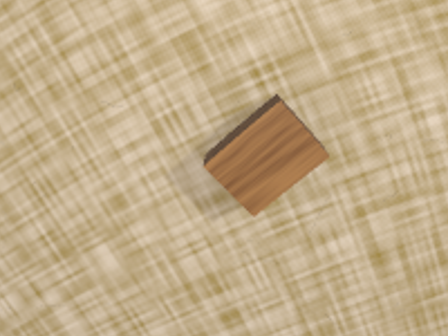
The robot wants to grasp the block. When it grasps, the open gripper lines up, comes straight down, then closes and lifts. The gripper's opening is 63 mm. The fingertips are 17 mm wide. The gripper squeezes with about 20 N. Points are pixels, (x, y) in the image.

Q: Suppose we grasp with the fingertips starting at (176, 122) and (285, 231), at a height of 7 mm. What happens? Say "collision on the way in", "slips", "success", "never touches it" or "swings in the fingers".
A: success
